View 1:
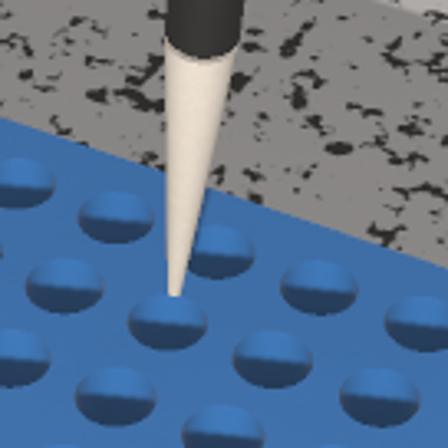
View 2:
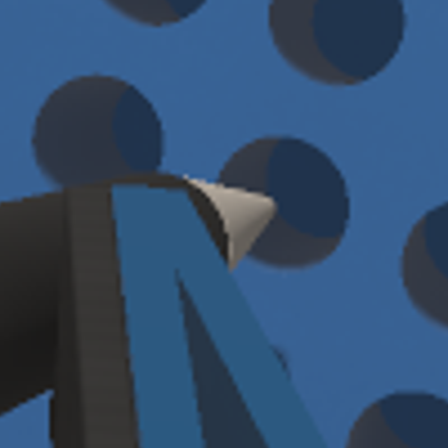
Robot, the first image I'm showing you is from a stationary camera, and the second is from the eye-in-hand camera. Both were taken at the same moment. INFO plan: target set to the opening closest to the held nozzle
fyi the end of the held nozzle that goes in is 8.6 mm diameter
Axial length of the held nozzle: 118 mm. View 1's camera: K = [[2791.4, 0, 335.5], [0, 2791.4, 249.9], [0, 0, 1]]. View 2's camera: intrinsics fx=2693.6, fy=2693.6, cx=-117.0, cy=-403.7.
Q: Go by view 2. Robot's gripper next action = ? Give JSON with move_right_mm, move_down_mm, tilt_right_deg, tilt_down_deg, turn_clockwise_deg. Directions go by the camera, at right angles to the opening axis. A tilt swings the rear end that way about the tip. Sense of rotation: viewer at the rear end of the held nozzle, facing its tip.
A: {"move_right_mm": 0.7, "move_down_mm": 0.0, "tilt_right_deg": 3, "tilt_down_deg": 0, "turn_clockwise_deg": 0}

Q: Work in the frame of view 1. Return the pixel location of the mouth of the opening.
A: (167,322)

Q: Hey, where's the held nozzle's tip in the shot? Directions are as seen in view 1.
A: (174,291)

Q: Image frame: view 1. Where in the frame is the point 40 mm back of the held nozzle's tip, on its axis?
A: (201,45)

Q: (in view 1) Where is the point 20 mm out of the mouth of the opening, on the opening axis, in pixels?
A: (171,205)

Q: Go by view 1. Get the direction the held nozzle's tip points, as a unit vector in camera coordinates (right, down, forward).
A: [-0.12, 0.72, 0.68]

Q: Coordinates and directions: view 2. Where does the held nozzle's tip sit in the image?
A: (263,208)

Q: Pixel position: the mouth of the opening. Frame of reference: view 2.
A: (280,204)

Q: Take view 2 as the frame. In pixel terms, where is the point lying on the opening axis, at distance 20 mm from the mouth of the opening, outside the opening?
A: (253,221)

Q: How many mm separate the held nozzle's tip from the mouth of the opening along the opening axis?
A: 5.6 mm

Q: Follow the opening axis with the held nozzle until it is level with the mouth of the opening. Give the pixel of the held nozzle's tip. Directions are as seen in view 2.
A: (271,204)

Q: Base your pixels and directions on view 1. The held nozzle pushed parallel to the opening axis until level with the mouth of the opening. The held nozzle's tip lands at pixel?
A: (173,323)

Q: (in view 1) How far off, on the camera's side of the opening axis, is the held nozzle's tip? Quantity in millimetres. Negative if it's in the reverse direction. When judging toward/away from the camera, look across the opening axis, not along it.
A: 0.1
